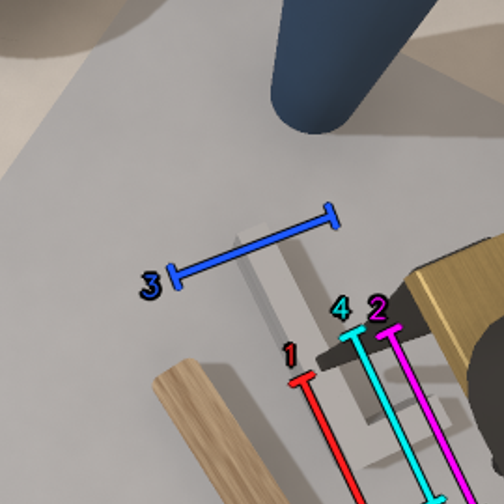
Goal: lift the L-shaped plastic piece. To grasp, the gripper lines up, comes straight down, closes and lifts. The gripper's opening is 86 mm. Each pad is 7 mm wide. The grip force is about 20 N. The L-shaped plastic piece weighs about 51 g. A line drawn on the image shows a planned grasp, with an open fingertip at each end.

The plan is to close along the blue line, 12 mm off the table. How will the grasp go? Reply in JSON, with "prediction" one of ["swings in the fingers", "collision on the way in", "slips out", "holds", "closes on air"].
{"prediction": "holds"}
